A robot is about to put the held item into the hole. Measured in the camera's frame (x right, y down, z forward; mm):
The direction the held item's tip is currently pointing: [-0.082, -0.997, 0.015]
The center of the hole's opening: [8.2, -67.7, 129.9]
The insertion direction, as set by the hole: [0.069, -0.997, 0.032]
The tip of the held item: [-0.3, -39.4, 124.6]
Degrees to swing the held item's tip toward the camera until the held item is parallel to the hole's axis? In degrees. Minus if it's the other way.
-1

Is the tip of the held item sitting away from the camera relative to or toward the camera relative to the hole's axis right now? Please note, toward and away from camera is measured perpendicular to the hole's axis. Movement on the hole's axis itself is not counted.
Toward

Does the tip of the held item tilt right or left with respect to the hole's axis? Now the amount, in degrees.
Left, 9 degrees

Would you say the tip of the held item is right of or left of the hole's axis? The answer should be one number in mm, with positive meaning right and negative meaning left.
-6
